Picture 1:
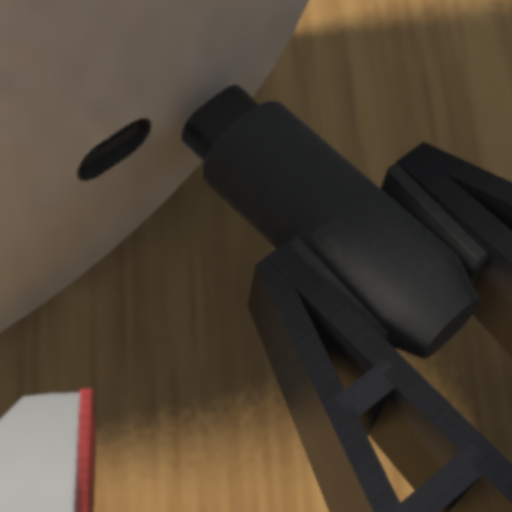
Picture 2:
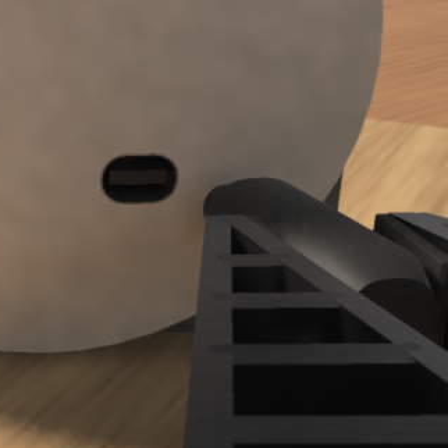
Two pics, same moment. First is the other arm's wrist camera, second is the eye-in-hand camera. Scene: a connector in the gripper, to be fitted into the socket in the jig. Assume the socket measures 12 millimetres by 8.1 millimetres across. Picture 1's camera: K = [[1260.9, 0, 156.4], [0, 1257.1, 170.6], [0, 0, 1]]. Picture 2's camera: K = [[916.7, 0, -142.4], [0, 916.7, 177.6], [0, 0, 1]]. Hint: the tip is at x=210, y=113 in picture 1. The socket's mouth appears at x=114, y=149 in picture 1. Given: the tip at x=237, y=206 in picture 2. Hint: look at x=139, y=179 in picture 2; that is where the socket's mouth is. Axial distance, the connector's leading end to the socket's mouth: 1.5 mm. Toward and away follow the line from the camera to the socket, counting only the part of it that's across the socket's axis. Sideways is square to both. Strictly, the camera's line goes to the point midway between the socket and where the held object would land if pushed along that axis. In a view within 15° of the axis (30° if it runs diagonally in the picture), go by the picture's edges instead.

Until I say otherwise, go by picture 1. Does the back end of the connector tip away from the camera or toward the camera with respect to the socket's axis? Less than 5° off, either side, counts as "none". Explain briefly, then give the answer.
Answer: If it were straight, the connector would be seen about 68° from end-on
It's seen about 66° from end-on
Its back end leans 68 - 66 = 2° toward the camera, so its tip points away from the camera
Final answer: none

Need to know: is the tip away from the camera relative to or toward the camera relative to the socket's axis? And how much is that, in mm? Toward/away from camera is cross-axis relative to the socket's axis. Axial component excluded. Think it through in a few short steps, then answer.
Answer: Picture 1: tip at x=210, y=113, socket at x=114, y=149
Picture 2: tip at x=237, y=206, socket at x=139, y=179
Let g be the gap along the axis, d the offset away from picture 1's camera, and s the offset to the right in picture 1
s ≈ 13.1 mm
In picture 1 it looks 5.2 mm out along the axis: 0.91 g + 0.4 d - 0.02 s = 5.2
In picture 2 it looks 12.6 mm out along the axis: 0.39 g + 0.89 d + 0.25 s = 12.6
Solving: g = 1.7 mm, d = 9.7 mm
Final answer: away, 9.7 mm

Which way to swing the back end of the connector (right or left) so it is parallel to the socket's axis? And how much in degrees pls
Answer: left, 4°

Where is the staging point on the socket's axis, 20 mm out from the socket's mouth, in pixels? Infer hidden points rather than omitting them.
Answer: x=209, y=256

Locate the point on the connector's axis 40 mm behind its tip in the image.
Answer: x=423, y=304

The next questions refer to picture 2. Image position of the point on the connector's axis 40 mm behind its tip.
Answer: x=369, y=298

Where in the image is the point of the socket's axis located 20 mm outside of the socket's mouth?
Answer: x=172, y=222

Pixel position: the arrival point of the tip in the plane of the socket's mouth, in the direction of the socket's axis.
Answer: x=234, y=202

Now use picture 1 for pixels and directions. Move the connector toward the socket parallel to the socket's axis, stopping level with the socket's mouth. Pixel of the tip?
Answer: x=203, y=106

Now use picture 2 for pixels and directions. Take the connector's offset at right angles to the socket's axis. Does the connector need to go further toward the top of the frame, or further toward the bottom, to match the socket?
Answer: Further toward the top

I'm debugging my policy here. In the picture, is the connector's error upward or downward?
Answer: Downward

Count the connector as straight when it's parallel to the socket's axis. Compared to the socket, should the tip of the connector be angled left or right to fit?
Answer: Right.
